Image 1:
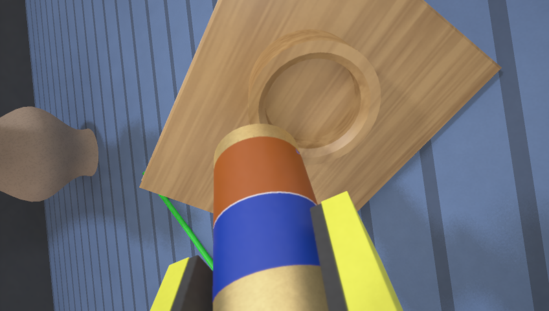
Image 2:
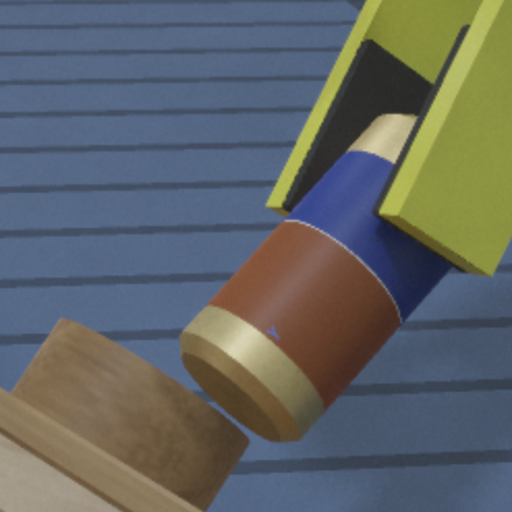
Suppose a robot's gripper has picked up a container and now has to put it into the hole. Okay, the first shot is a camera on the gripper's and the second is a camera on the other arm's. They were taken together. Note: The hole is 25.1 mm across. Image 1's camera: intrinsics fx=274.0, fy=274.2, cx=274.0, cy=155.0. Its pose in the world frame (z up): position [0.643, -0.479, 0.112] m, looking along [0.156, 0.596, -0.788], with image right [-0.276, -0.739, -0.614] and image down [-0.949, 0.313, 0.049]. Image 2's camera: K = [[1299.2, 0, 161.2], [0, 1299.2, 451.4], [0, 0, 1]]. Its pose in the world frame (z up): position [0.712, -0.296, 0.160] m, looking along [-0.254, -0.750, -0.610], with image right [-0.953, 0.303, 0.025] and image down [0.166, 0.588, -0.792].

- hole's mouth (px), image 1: (314, 110)
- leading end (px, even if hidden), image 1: (256, 153)
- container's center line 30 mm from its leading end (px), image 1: (273, 259)
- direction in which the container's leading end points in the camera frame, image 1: [-0.16, -0.67, 0.73]
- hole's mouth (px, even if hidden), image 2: (154, 381)
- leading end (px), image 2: (230, 398)
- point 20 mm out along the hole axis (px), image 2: (226, 271)
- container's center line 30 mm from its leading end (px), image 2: (368, 242)
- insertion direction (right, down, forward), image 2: [-0.54, 0.84, -0.06]
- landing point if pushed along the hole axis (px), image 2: (221, 411)
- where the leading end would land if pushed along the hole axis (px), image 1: (256, 149)
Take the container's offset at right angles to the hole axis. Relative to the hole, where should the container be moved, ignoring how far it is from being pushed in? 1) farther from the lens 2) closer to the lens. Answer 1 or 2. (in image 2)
1
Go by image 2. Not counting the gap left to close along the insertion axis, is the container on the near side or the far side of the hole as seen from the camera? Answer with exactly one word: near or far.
near
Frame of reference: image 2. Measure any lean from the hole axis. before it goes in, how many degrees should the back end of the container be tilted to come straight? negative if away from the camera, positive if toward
+5°
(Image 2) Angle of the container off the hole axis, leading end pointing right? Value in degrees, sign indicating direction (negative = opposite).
-9
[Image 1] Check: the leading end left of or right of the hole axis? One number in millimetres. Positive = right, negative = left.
-17.1
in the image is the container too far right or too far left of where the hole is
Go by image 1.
too far left
